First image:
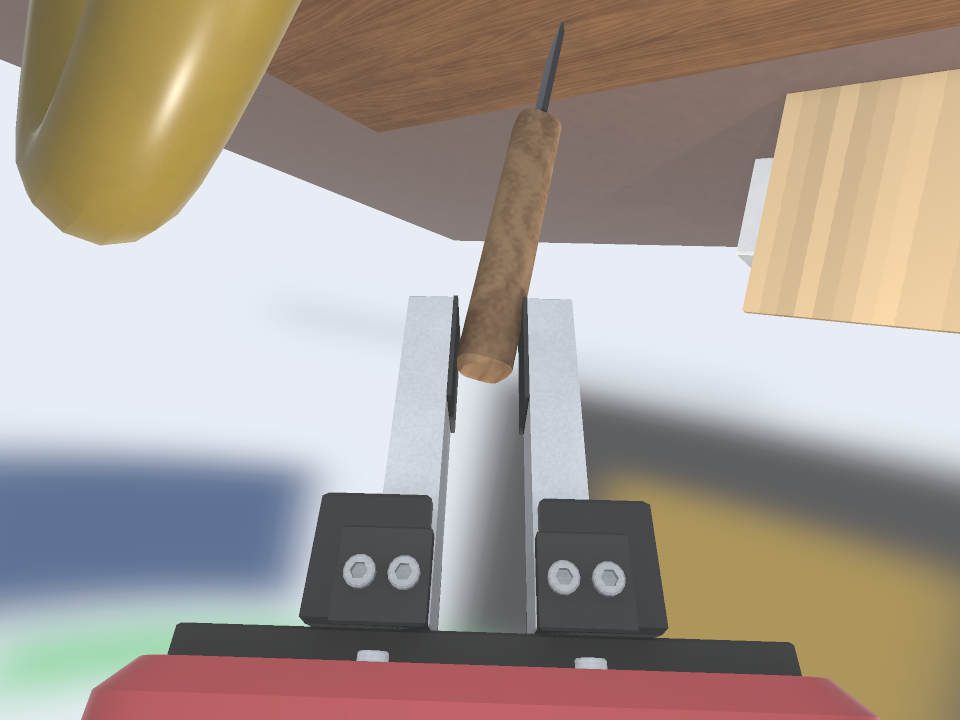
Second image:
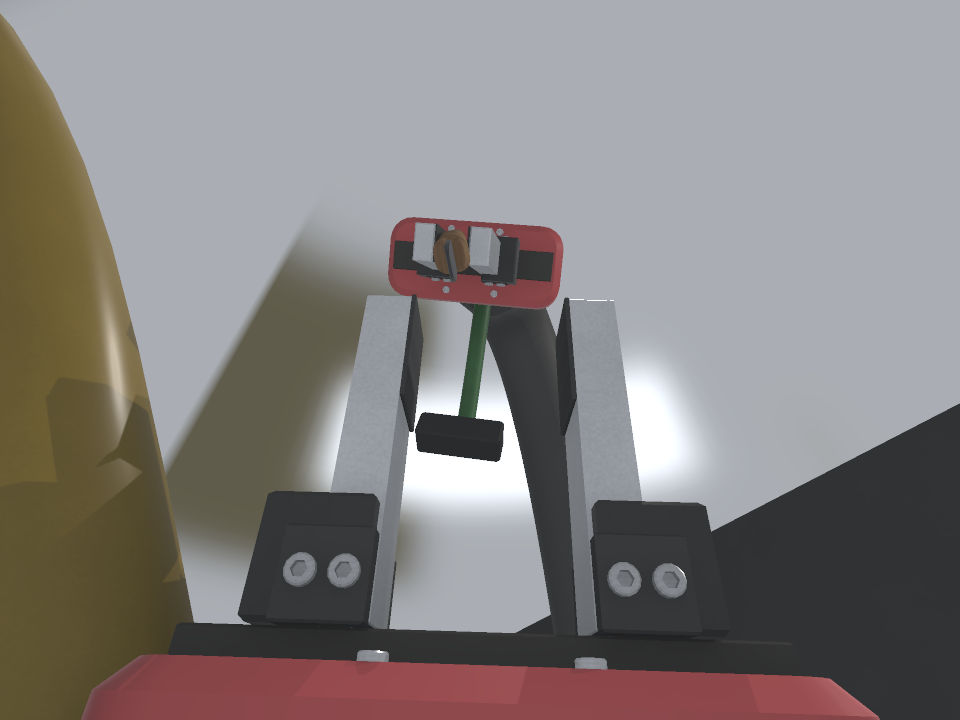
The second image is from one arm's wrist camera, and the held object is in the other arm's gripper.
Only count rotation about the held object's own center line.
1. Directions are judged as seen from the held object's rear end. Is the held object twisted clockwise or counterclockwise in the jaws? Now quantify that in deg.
15 degrees clockwise
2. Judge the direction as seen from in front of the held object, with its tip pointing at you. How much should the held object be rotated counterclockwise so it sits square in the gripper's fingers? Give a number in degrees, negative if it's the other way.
-15
